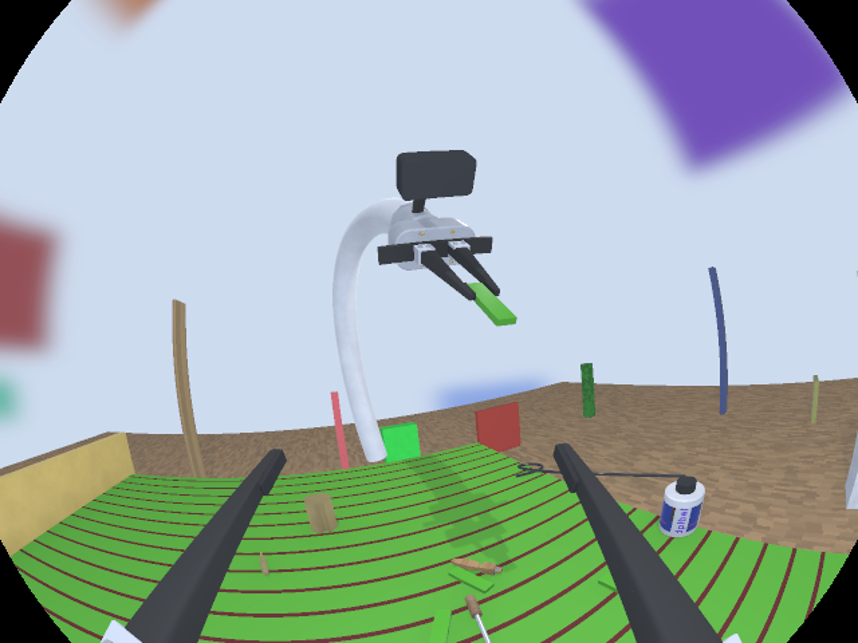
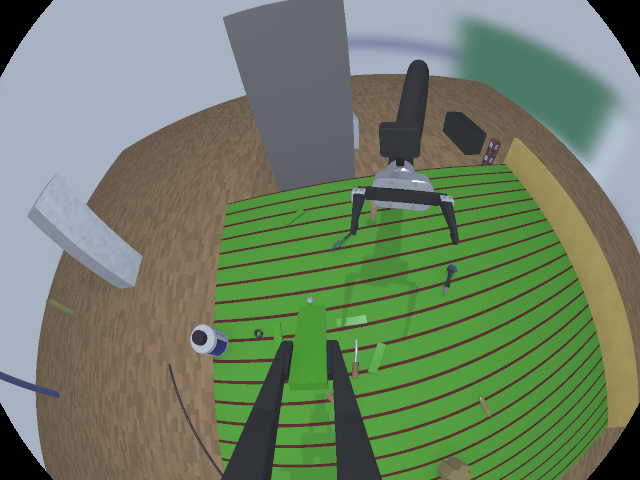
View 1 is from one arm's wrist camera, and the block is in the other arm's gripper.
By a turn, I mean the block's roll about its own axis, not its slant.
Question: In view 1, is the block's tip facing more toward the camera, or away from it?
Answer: Toward
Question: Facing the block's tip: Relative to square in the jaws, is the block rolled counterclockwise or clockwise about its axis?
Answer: Clockwise
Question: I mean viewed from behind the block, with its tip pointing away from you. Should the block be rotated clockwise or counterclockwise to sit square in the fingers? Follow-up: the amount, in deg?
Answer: 5° clockwise
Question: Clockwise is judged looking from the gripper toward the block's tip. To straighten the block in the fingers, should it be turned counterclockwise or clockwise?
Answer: Clockwise
